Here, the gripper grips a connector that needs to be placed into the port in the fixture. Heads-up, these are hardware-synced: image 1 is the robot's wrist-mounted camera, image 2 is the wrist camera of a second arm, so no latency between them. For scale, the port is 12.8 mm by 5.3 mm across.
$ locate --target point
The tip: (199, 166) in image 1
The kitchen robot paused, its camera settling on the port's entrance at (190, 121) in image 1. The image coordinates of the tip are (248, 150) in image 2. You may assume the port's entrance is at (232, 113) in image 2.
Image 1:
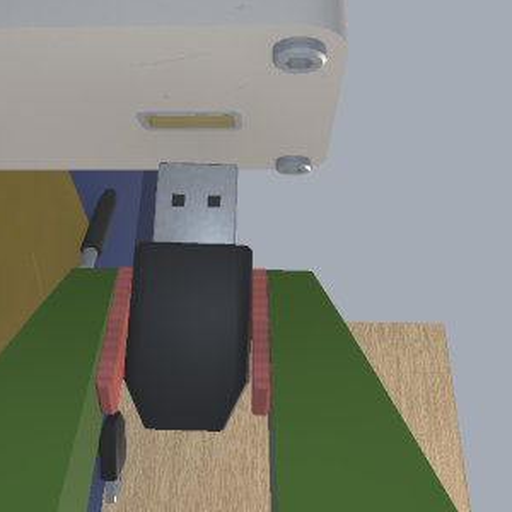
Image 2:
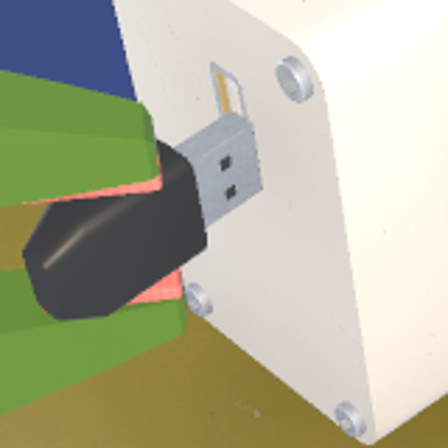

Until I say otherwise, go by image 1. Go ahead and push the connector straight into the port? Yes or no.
No. Tilt the connector's rear end 4.2° nearer to the camera, pivoting on its tip. Twist it 3.9° anticlockwise, as seen from its rear end. Shift the connector 1.7 mm to the left and 8.7 mm nearer to the camera. Then guide it straight in.

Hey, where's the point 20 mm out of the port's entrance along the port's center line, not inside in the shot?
(182, 263)

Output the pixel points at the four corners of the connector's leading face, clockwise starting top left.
(158, 161), (238, 164), (237, 171), (161, 168)

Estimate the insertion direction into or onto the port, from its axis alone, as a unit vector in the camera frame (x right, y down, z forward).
[0.02, -0.91, 0.41]

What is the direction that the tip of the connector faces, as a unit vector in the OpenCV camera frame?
[0.03, -0.94, 0.34]

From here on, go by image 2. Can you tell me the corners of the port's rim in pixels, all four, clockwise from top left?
(213, 67), (236, 83), (251, 157), (228, 141)

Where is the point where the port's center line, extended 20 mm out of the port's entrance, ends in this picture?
(116, 176)

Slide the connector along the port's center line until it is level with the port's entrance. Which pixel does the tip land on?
(270, 137)

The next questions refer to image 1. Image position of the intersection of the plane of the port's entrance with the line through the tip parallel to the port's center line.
(200, 141)

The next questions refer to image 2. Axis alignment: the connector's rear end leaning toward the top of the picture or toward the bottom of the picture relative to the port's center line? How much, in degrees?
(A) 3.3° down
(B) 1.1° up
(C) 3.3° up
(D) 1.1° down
A

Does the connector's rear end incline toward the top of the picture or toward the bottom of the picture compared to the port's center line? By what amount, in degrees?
down, 3.3°
